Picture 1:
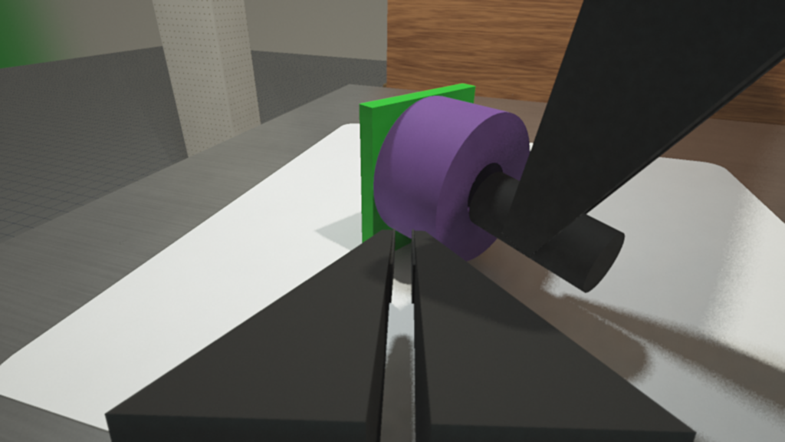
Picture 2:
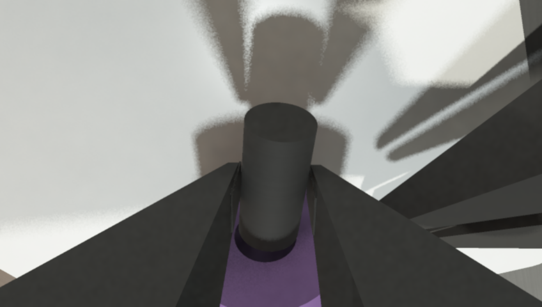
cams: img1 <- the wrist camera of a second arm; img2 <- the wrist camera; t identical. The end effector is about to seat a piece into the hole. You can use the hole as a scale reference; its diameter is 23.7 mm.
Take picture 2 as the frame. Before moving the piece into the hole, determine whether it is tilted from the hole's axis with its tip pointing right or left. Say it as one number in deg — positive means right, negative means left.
-4
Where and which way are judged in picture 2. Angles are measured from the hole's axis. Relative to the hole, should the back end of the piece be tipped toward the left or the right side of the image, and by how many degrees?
Toward the left side, 4 degrees
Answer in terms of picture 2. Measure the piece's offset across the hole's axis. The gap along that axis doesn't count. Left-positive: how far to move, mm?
1.1 mm
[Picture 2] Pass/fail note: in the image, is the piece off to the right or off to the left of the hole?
Off to the right
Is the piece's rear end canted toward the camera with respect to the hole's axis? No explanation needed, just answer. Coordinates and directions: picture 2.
no
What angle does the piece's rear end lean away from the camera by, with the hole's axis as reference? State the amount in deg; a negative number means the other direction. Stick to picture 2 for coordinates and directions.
+5
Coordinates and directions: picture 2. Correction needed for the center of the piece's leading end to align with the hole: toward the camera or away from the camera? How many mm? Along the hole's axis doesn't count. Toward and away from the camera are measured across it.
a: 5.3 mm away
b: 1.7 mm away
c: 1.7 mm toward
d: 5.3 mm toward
c
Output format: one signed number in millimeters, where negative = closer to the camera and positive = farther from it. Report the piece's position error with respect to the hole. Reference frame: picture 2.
1.7
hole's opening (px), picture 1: (486, 191)
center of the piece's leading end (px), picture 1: (488, 198)
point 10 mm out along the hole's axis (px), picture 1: (508, 200)
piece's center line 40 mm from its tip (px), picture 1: (582, 250)
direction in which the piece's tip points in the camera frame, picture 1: [-0.65, -0.46, 0.61]
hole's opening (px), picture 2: (265, 235)
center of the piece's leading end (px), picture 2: (268, 227)
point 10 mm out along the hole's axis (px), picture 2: (265, 218)
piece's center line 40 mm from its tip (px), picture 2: (278, 141)
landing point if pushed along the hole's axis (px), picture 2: (268, 231)
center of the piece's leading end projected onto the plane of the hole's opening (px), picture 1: (483, 196)
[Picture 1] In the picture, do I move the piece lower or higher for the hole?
Move it higher in the picture.
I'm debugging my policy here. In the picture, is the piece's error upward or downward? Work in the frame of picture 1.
Downward
